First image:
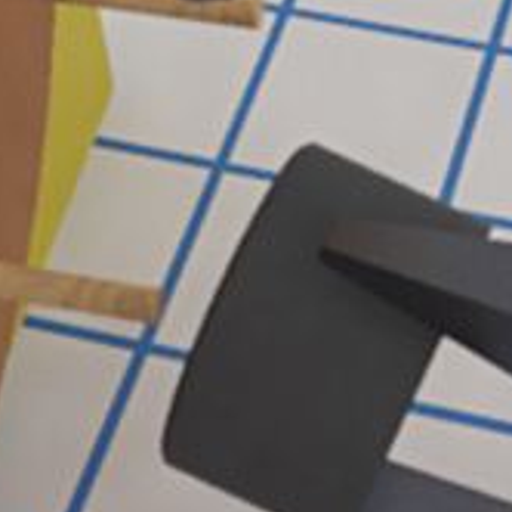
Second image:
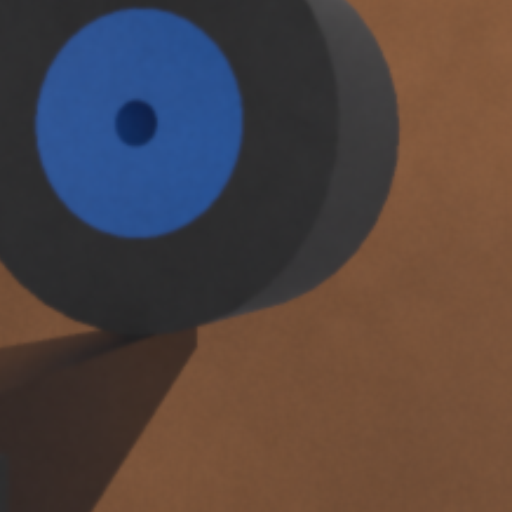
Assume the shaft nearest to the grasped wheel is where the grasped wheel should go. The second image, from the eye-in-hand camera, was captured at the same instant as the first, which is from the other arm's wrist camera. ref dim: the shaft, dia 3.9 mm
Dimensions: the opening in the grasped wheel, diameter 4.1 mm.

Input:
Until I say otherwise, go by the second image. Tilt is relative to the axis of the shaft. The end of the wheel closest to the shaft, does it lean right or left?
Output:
It leans right.
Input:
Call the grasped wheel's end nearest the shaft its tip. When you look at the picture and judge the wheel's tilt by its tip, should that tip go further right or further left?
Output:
The tip should go further left.
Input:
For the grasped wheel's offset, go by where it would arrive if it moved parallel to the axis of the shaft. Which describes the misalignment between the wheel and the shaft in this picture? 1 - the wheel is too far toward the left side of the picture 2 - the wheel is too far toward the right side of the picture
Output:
2
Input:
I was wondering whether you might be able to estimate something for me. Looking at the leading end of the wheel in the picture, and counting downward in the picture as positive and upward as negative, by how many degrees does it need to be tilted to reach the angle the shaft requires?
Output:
+13°
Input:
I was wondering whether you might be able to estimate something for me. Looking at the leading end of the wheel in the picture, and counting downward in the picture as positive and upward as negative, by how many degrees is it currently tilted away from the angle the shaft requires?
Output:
-13°
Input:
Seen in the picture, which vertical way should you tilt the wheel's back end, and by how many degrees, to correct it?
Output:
Up, 13°
